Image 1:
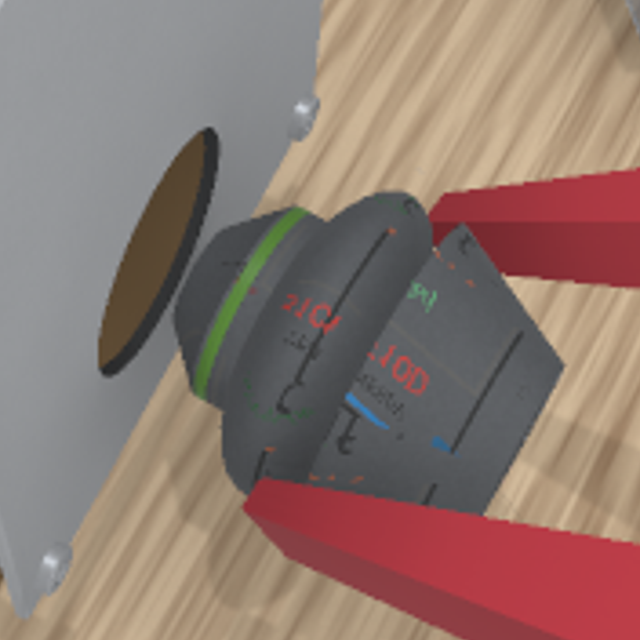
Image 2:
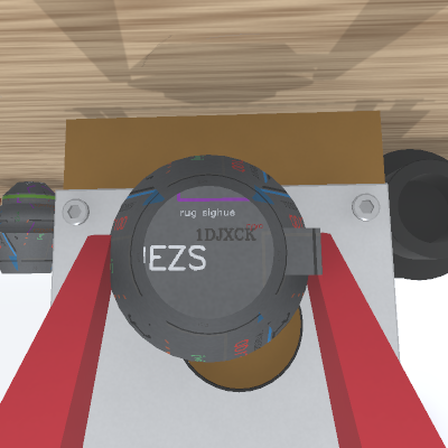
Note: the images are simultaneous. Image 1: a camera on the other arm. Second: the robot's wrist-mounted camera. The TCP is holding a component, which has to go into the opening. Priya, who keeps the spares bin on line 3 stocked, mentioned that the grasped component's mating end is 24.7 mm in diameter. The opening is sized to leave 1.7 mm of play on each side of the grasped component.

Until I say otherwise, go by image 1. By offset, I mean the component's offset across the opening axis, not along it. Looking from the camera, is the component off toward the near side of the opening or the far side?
Far side

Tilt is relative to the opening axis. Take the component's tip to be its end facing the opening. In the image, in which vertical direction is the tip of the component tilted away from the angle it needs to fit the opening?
Up

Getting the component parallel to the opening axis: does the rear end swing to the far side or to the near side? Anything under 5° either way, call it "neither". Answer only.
neither

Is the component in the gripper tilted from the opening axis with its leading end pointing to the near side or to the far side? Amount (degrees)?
1° to the far side
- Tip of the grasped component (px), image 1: [201, 276]
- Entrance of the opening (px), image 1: [160, 254]
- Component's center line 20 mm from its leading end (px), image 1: [353, 359]
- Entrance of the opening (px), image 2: [237, 322]
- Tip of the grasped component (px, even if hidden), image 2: [208, 258]
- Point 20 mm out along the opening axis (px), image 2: [233, 332]
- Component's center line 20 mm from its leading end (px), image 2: [208, 255]
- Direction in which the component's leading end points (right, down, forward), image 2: [-0.01, 0.24, 0.97]
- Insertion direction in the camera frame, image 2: [0.08, 0.21, 0.97]
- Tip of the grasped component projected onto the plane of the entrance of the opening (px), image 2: [209, 258]
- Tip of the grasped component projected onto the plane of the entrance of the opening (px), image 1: [187, 270]
